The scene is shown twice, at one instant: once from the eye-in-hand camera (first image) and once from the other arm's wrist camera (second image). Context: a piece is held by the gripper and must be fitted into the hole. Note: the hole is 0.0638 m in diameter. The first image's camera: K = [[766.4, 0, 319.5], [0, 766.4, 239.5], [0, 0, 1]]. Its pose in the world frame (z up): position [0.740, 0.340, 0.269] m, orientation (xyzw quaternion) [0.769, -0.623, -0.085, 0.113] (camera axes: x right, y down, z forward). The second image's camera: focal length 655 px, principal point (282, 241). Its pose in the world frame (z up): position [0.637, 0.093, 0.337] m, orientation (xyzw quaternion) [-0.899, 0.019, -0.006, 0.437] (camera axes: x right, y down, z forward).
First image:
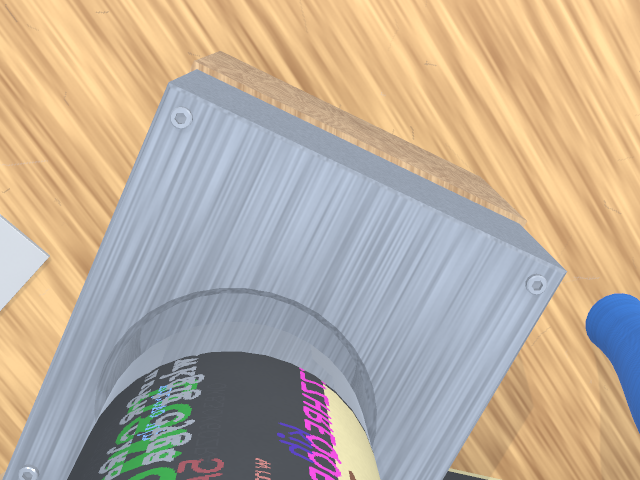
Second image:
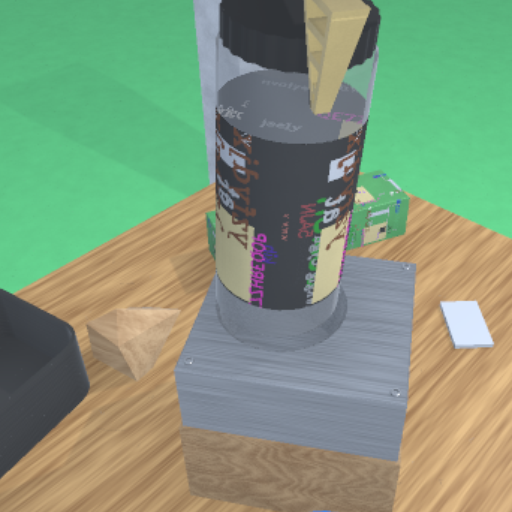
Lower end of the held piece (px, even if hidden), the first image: (233, 445)
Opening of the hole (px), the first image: (236, 420)
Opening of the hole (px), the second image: (281, 302)
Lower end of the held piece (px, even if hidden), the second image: (276, 293)
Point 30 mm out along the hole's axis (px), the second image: (281, 257)
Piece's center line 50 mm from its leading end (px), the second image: (283, 216)
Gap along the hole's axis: 6.6 mm
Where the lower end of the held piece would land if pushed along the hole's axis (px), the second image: (276, 303)
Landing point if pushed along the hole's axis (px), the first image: (236, 430)
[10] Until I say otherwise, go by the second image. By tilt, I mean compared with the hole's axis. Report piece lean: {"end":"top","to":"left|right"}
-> {"end":"top","to":"right"}
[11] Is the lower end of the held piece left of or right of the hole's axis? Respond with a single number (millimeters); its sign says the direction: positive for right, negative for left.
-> -2.5
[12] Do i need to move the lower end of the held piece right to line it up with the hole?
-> Yes
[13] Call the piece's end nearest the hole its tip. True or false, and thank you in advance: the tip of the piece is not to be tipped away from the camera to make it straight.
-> True
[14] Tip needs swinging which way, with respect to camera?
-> Toward the camera.
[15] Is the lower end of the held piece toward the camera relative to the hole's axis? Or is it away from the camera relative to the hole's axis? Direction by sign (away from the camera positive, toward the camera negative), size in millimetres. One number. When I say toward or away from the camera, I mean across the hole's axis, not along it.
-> -0.6
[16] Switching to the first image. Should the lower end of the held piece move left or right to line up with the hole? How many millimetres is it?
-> Left, 0.5 mm
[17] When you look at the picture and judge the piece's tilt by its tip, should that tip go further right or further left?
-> The tip should go further right.
